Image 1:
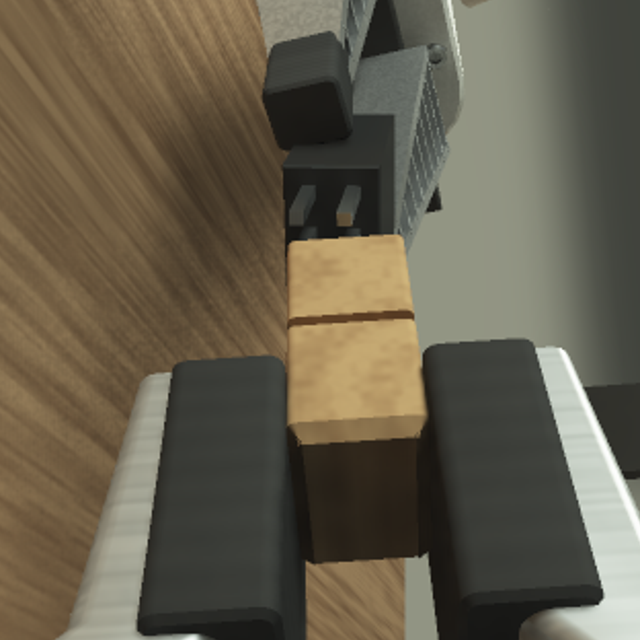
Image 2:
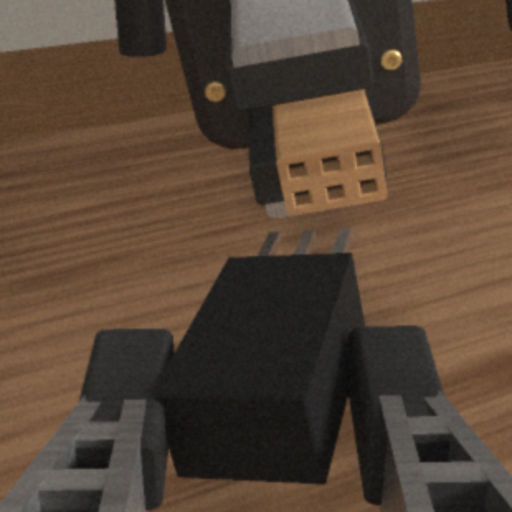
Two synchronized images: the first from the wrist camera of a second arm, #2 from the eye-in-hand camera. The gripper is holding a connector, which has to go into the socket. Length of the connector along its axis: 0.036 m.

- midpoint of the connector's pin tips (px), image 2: (313, 250)
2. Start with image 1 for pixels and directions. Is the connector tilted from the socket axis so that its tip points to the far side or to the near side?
near side
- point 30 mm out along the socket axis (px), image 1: (339, 145)
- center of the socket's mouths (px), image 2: (332, 179)
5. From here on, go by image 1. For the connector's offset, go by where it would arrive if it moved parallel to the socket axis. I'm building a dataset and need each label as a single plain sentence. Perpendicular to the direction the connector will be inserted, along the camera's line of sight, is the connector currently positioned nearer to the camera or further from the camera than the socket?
It is positioned further from the camera.
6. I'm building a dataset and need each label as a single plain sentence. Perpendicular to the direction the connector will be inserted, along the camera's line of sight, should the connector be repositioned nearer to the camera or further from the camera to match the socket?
It should be repositioned nearer to the camera.
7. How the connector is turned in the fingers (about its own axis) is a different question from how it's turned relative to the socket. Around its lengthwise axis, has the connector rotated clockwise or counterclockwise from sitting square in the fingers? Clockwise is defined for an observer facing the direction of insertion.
counterclockwise
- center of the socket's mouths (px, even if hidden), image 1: (349, 305)
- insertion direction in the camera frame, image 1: [0.04, 0.56, -0.82]
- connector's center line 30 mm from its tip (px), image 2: (254, 398)
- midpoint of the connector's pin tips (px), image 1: (321, 264)
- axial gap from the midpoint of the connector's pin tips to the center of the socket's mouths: 12.9 mm
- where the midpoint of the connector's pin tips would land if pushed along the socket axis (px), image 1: (323, 343)
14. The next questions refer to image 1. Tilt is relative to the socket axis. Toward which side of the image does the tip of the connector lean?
Left
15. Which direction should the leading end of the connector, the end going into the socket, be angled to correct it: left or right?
right
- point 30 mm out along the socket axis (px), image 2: (358, 313)
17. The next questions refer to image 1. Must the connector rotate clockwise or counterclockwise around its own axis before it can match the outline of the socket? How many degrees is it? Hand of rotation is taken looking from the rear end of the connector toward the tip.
clockwise, 2°
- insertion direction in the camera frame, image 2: [-0.05, -0.49, 0.87]
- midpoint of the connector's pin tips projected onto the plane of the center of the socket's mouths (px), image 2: (306, 199)
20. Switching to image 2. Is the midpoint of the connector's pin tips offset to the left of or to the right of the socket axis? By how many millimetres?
left, 4.4 mm
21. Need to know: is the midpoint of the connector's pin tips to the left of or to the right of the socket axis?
left
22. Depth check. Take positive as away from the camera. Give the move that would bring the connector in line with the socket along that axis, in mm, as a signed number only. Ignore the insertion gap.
-2.8
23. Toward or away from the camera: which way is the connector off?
Away from the camera
